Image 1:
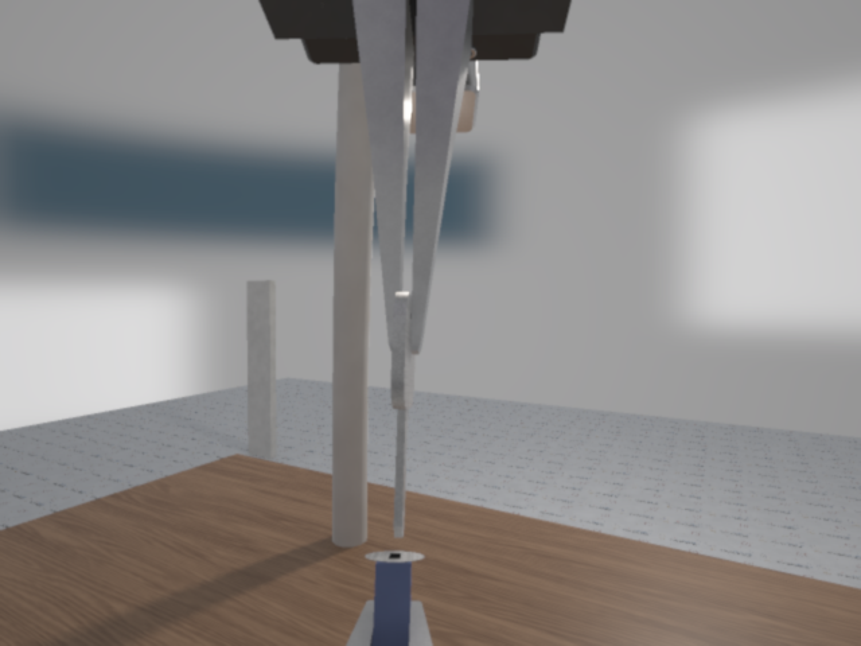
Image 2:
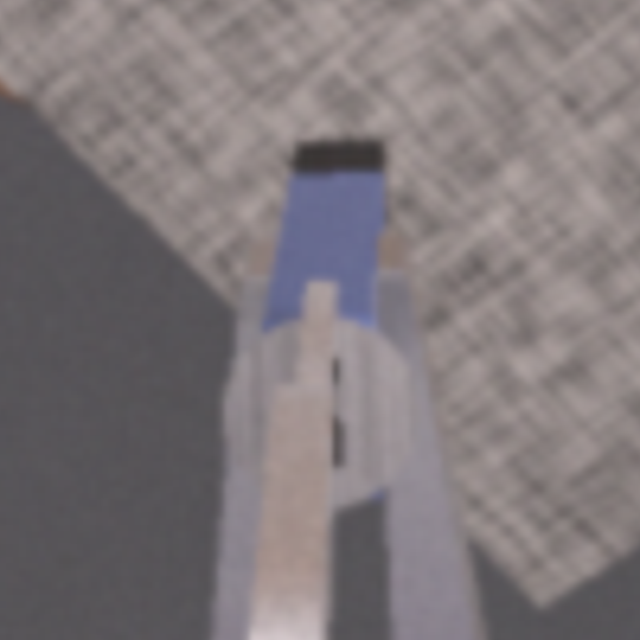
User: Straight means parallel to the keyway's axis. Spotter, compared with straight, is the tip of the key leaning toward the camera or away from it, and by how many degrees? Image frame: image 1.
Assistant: Away from the camera, 8°
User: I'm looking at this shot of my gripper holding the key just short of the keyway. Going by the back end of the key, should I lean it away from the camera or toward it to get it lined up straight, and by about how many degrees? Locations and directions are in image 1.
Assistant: Away from the camera, 8°
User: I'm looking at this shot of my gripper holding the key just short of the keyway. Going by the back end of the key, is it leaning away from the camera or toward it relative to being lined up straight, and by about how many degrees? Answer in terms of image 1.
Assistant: Toward the camera, 8°
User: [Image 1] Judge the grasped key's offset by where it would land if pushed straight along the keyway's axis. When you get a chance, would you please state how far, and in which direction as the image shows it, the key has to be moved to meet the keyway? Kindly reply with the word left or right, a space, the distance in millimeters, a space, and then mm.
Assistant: left 0.8 mm
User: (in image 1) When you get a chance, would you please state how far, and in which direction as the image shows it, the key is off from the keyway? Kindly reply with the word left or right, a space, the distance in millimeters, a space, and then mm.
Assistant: right 0.8 mm
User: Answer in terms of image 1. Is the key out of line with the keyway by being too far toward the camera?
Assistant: No
